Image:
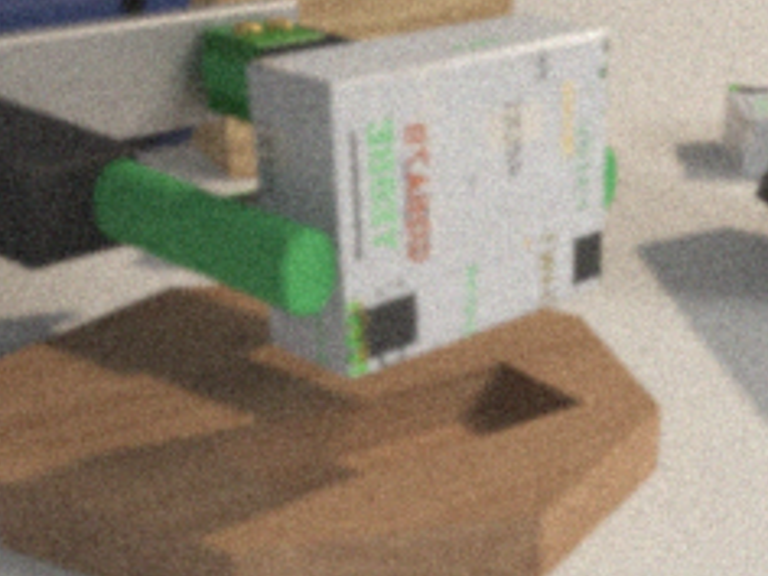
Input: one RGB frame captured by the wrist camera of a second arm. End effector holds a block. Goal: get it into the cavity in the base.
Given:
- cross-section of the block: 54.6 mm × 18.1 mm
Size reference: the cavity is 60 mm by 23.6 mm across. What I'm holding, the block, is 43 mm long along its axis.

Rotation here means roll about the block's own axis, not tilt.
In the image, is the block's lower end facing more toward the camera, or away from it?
away
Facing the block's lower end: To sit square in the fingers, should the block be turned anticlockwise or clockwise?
clockwise
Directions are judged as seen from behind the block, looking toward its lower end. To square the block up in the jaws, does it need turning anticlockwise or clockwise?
anticlockwise
